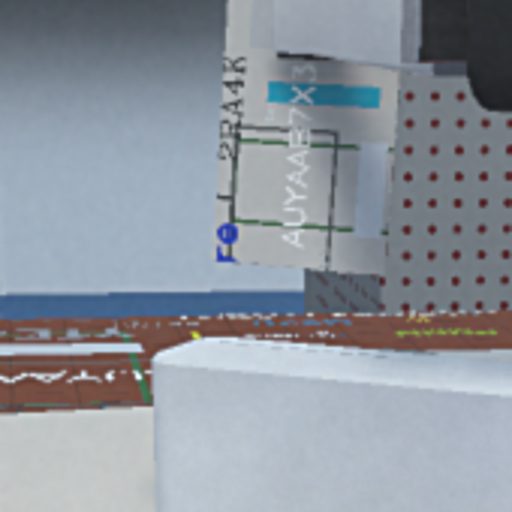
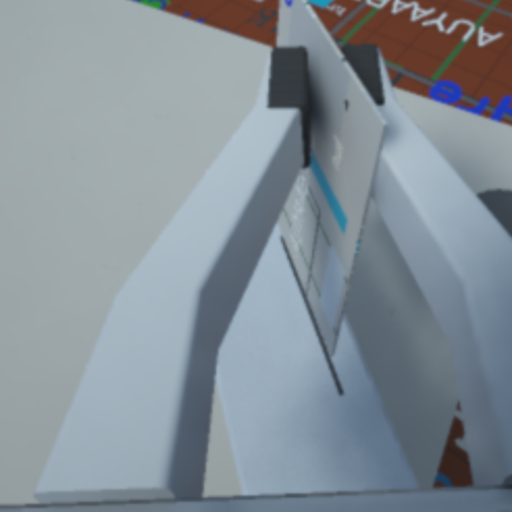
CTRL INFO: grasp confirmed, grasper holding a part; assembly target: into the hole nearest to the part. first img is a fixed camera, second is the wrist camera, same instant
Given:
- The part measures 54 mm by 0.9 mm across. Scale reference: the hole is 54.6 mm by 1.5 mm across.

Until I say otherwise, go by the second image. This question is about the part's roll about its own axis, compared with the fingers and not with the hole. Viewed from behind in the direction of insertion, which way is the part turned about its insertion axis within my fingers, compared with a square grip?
Anticlockwise

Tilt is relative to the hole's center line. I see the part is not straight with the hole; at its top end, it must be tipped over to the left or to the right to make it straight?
It must be tipped to the left.

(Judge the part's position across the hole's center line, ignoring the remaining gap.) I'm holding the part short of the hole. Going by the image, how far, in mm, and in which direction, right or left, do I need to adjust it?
2.6 mm, right

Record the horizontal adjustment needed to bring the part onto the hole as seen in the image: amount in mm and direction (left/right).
2.6 mm right

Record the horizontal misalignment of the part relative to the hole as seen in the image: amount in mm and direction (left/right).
2.6 mm left
